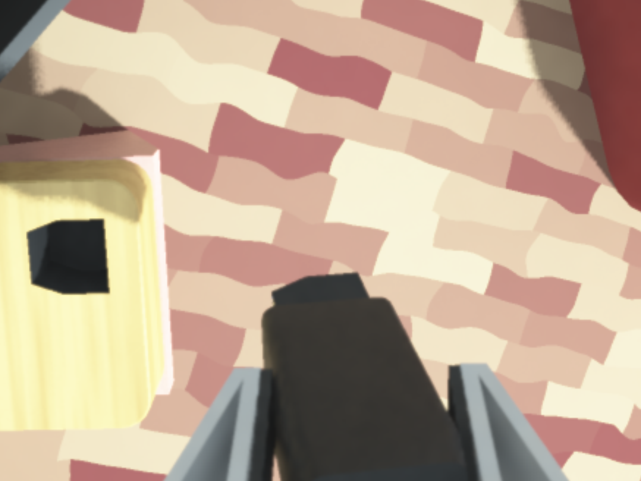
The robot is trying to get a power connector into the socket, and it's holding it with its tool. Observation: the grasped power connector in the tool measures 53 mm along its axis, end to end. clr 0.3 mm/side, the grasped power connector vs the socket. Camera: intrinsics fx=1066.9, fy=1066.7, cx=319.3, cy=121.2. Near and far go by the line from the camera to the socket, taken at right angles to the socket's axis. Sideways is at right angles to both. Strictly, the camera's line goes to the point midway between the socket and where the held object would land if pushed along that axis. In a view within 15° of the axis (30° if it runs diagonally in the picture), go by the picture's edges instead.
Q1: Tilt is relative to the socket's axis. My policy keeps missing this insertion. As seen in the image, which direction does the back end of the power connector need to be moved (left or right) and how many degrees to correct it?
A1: Left, 9.8 degrees
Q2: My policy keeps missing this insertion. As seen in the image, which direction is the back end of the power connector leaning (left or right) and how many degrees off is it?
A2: Right, 9.8 degrees
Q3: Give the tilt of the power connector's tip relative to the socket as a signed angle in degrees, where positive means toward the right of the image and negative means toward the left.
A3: -9.8°
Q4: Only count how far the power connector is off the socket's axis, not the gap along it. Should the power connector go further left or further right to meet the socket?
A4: left
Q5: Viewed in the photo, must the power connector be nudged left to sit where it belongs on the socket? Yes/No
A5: Yes
